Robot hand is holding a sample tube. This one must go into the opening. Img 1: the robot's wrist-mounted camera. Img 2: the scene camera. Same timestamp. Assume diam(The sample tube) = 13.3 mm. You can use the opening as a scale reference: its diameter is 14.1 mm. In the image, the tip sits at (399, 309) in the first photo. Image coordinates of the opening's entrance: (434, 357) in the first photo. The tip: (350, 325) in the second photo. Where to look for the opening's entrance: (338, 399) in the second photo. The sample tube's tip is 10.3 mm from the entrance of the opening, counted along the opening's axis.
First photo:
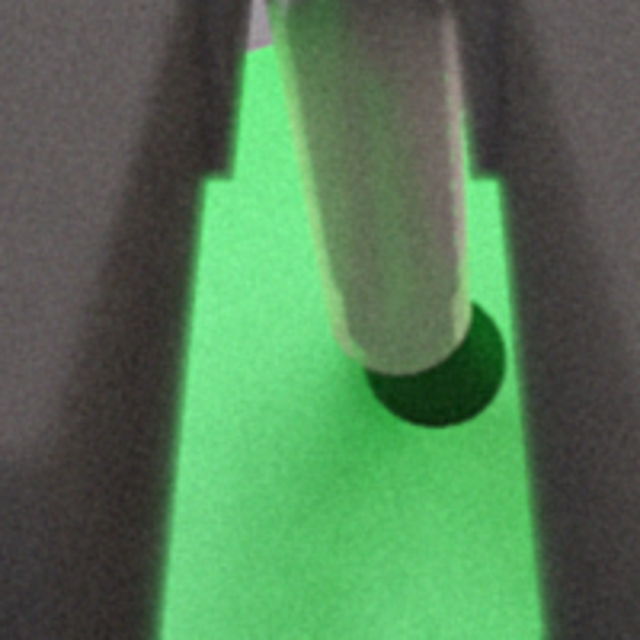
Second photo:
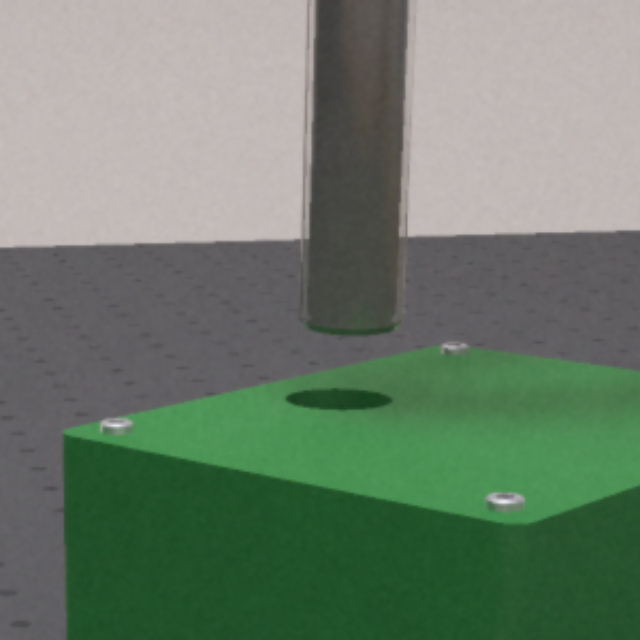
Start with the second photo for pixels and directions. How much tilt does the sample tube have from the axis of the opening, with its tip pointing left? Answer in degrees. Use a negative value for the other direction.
0
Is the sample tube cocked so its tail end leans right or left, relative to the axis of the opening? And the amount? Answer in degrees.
0 degrees
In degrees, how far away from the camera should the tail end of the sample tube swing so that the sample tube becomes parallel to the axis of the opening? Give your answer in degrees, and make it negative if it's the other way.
3
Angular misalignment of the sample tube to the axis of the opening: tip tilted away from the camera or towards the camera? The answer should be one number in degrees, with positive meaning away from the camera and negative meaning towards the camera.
3
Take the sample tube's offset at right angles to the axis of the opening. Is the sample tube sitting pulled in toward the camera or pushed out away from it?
Pulled in toward the camera, 3.2 mm.
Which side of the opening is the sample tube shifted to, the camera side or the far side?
The camera side, 3.2 mm.
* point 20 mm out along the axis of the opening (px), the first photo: (438, 269)
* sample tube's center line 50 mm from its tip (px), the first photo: (361, 4)
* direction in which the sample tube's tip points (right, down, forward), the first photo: [0.07, 0.62, 0.78]
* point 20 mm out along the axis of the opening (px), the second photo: (342, 245)
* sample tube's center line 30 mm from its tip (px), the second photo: (359, 84)
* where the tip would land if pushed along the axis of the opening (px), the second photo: (348, 404)
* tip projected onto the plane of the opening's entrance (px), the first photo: (399, 352)
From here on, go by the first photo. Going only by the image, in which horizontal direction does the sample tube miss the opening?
Leftward
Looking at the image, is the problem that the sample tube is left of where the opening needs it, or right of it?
It's left of it.
